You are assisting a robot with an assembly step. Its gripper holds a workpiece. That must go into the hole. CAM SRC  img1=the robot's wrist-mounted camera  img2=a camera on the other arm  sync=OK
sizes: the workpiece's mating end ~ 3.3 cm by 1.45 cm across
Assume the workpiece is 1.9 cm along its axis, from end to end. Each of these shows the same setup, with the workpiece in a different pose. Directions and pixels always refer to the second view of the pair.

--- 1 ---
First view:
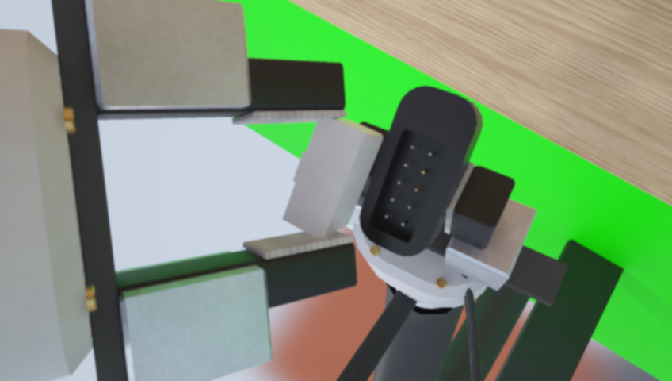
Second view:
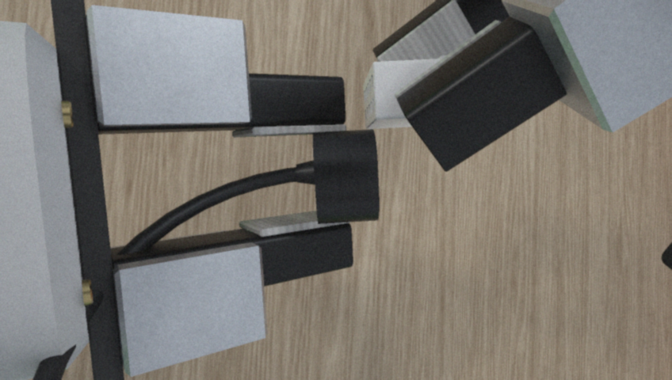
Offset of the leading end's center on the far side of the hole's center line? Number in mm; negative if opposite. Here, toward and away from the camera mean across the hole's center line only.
-3.3

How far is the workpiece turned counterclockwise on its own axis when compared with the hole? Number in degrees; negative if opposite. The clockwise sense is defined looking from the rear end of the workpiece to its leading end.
-2

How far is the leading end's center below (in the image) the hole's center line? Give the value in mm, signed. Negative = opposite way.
-20.3

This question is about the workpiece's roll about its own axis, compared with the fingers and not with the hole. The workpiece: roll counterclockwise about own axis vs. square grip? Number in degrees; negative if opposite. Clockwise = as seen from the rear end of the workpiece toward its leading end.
-27

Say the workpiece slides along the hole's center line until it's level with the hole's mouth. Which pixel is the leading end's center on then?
(368, 99)

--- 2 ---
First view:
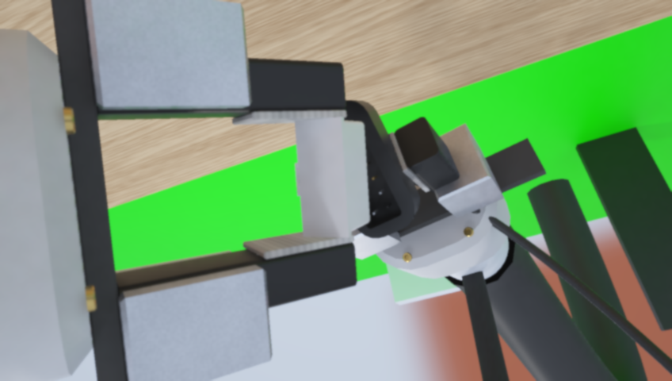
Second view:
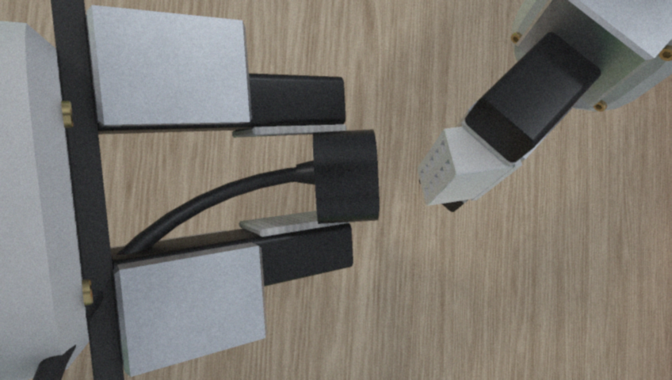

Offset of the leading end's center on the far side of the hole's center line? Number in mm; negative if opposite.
6.5

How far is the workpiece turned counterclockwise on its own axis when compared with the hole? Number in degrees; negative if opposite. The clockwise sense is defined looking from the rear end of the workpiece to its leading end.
-23

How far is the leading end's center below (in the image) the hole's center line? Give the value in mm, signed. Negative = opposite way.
1.5

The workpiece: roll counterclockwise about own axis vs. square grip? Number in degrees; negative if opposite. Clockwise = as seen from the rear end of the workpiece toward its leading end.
0

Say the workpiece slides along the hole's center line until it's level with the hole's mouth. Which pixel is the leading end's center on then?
(368, 174)
